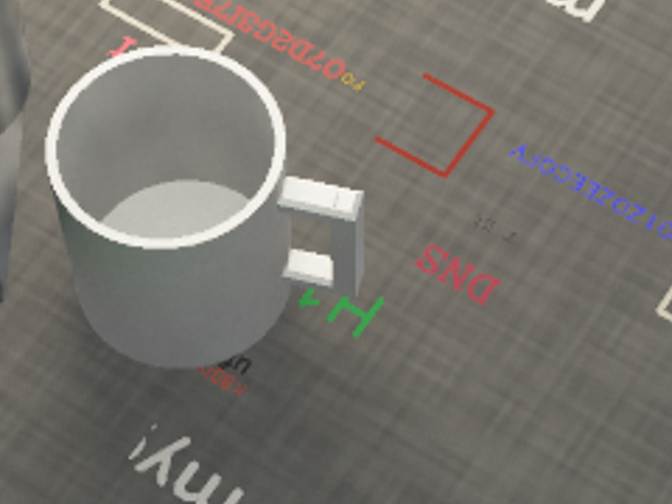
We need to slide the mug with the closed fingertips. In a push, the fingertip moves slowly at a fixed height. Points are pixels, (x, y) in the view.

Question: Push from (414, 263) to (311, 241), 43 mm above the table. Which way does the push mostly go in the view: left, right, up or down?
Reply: left

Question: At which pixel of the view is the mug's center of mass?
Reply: (192, 223)

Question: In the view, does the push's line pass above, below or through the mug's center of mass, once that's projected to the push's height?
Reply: Through it

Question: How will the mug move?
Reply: It slides along with almost no turn.
